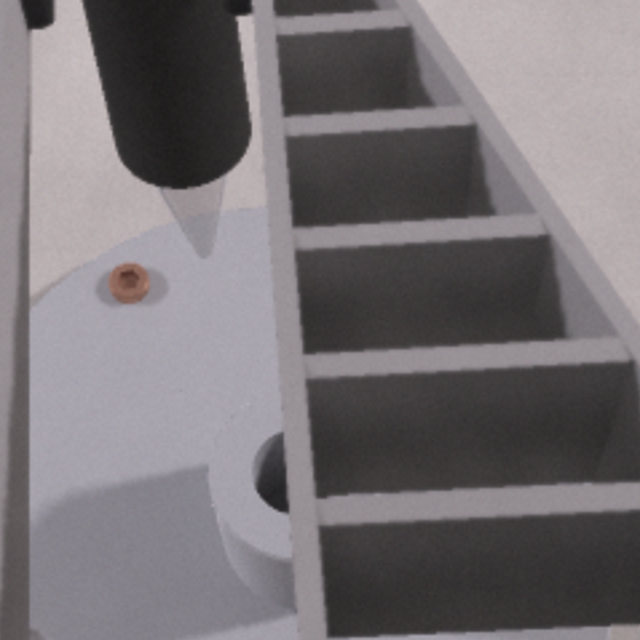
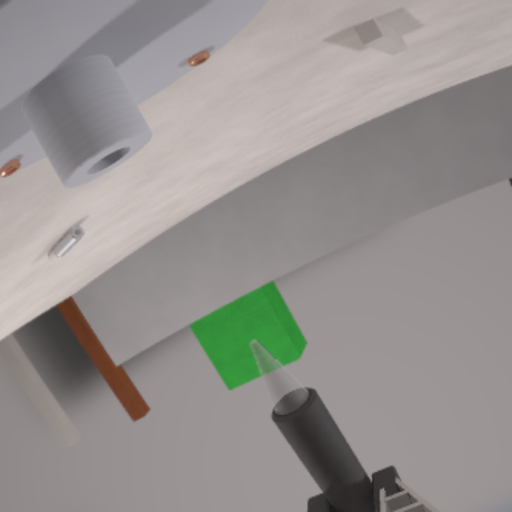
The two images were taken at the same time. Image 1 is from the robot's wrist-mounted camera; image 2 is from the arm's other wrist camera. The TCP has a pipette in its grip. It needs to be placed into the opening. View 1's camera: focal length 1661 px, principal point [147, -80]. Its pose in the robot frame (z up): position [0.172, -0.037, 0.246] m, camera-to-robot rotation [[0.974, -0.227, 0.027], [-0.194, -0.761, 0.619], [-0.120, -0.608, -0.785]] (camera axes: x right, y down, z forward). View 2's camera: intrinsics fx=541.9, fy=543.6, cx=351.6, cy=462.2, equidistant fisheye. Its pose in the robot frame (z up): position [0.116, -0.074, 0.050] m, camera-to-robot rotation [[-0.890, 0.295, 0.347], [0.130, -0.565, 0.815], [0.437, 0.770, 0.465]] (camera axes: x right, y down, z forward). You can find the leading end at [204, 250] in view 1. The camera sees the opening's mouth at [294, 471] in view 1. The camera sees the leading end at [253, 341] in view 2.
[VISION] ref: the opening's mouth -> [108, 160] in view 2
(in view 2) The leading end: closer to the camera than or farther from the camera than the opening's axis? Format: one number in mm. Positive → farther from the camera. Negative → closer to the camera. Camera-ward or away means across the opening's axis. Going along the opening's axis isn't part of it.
+3.1

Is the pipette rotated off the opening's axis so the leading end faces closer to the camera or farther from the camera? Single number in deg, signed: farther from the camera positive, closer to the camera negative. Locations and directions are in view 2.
-7

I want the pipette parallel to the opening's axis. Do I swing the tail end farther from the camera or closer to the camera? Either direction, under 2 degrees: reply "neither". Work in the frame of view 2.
closer
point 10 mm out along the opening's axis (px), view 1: [290, 445]
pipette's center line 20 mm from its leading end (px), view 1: [184, 140]
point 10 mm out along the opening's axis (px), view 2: [128, 195]
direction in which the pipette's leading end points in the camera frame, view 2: [-0.43, -0.69, -0.58]
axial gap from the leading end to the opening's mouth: 57.4 mm
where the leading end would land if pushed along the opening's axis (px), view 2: [139, 145]
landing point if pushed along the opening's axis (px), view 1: [242, 436]

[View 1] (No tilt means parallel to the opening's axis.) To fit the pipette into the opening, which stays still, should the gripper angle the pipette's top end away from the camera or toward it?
Angle the top end 8 degrees toward the camera.
